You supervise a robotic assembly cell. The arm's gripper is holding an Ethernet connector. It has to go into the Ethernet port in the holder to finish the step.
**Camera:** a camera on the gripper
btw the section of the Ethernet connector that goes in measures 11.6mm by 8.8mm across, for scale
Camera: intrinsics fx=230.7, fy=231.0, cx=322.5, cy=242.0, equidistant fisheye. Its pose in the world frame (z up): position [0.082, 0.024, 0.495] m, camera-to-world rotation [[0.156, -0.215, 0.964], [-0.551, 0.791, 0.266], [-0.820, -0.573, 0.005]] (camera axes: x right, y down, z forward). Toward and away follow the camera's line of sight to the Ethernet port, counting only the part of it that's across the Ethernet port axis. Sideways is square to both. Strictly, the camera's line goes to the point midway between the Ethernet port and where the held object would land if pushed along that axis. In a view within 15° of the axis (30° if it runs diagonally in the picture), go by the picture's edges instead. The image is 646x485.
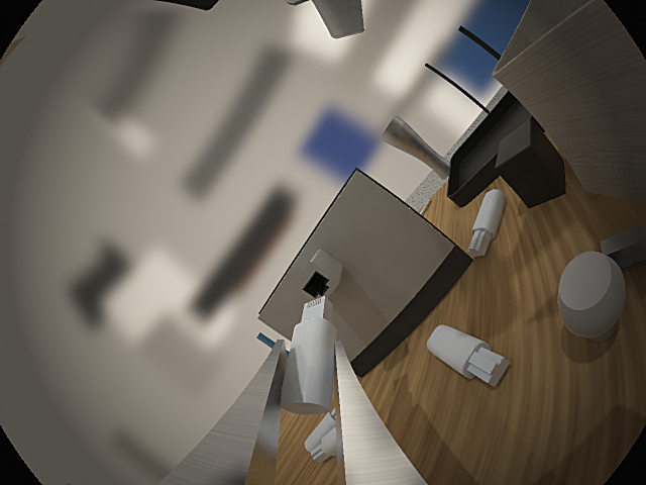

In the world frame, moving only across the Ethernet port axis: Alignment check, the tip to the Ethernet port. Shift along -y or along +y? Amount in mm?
-y, 0.5 mm

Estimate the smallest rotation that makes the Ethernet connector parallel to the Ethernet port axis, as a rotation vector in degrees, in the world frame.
[0, 14, 14]

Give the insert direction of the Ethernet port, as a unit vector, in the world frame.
[1.00, 0.00, 0.00]

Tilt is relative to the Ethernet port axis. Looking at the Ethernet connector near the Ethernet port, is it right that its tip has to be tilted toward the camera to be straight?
No

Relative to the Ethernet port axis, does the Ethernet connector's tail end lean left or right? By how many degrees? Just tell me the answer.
right, 10.4°

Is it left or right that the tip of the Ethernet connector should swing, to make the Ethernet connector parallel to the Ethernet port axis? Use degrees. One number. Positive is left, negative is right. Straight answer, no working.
-10.4

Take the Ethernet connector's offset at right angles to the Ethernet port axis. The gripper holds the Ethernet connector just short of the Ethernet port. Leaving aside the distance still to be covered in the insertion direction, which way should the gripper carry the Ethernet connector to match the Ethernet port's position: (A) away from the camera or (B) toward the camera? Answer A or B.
B

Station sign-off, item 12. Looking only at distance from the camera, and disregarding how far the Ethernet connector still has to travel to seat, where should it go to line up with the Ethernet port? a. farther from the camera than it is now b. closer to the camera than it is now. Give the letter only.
b

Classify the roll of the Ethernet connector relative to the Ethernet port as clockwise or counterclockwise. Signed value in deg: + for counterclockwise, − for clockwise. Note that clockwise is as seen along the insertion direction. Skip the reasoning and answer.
-25.0

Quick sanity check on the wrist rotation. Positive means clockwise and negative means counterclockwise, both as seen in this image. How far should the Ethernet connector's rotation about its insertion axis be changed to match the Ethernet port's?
-25.0°

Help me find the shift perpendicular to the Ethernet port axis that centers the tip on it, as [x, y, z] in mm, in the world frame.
[0.0, -0.5, 5.3]

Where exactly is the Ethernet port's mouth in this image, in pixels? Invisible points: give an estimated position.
[315, 284]

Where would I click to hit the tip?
[318, 303]

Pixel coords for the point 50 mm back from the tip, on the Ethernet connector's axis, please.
[304, 407]

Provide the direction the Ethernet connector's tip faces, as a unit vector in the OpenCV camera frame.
[0.08, -0.53, 0.85]

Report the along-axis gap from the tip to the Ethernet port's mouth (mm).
14.4 mm

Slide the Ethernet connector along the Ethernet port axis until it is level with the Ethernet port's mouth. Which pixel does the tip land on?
[323, 291]

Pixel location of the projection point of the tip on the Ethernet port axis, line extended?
[309, 296]
